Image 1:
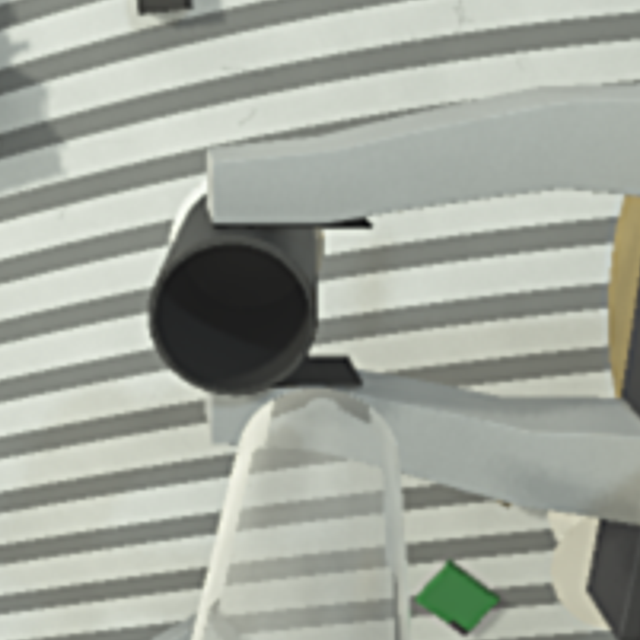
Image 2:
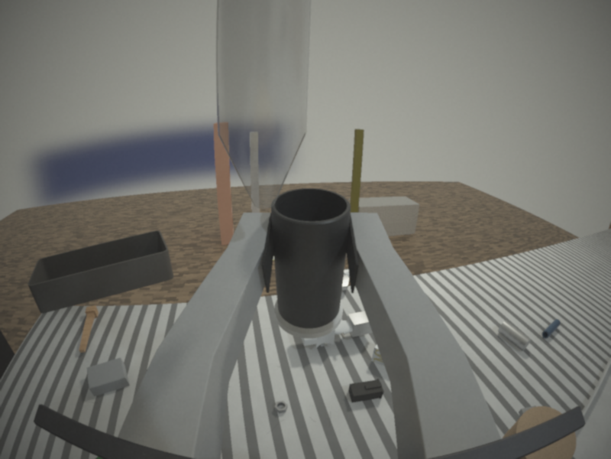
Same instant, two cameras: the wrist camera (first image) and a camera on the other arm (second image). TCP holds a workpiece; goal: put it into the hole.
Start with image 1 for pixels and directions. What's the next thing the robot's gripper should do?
Tilt the workpiece's rear end 2.2° right, pivoting on its tip. Move the workpiece 14.9 mm left and 12.6 mm closer to the camera. Then guide it straight in.
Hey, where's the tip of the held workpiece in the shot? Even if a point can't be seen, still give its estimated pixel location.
[322, 414]
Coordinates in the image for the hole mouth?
[232, 317]
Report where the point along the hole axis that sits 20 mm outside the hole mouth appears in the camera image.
[223, 359]
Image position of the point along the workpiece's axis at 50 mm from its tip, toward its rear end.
[309, 561]
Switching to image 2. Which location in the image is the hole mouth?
[310, 203]
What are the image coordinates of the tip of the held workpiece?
[264, 204]
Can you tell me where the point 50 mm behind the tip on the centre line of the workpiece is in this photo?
[263, 16]
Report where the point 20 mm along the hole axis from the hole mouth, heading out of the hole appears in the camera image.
[311, 144]
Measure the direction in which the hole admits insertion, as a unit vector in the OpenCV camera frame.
[-0.01, 0.86, 0.52]
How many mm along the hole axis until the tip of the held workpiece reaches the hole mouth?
6.6 mm
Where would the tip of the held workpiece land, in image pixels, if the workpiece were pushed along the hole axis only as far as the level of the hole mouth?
[265, 224]
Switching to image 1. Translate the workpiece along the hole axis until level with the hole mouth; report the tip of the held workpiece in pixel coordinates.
[321, 399]
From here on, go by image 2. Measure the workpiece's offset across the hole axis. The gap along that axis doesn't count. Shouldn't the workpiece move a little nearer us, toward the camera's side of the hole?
No
